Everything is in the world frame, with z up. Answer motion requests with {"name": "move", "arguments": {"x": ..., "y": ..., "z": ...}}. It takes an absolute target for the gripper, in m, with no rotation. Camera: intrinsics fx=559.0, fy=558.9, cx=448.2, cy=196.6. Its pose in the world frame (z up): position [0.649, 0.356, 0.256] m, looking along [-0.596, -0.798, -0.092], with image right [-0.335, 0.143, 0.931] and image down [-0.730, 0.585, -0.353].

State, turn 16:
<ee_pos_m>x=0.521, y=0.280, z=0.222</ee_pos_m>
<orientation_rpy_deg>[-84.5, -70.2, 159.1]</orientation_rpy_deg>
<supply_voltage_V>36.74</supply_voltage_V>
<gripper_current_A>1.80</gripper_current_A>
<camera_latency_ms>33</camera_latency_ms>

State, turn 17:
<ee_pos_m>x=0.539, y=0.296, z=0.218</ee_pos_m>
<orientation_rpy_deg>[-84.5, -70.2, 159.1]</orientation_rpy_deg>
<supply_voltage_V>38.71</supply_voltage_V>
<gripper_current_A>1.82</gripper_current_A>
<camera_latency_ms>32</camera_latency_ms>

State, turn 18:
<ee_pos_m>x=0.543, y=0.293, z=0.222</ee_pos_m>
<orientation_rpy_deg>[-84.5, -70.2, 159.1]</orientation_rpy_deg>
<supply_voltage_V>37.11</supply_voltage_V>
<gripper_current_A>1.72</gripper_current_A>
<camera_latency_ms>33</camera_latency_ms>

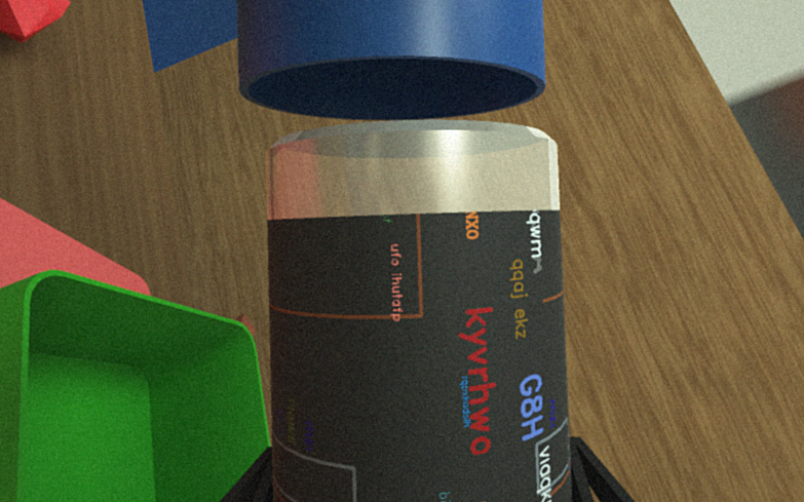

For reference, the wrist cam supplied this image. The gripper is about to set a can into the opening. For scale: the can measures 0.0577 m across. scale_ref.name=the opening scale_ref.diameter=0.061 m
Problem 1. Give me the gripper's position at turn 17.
x=0.539, y=0.296, z=0.218
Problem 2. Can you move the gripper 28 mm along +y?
{"name": "move", "arguments": {"x": 0.543, "y": 0.321, "z": 0.222}}
